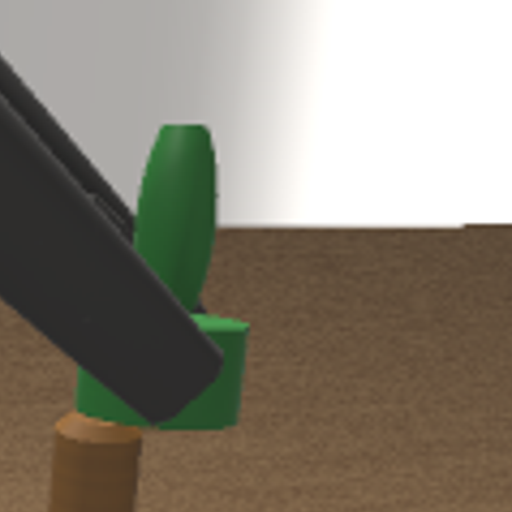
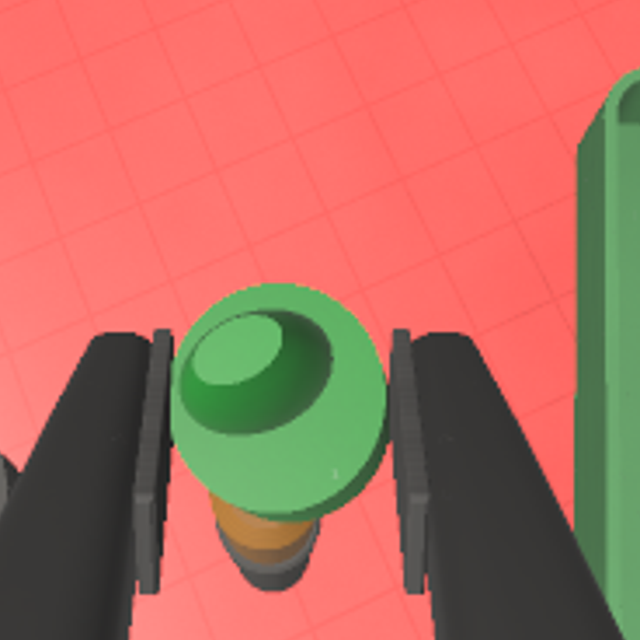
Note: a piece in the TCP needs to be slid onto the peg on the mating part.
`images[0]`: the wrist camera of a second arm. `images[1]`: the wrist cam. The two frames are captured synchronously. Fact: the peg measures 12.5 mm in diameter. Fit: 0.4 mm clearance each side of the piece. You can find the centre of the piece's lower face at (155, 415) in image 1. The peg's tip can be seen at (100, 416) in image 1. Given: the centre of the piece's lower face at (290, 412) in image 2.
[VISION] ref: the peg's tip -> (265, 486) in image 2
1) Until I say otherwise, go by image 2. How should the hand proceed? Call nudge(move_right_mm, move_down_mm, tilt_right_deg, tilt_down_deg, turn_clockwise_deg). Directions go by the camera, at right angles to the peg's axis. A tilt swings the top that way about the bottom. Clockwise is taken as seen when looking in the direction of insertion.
nudge(-2.8, 7.5, 7, 0, 0)
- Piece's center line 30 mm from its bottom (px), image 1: (178, 195)
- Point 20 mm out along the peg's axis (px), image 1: (112, 275)
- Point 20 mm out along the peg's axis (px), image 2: (263, 468)
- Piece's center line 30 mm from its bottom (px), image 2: (252, 367)
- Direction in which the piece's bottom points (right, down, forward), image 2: [0.12, 0.43, 0.89]
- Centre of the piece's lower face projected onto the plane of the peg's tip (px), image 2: (290, 414)
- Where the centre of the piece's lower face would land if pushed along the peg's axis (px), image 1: (154, 425)
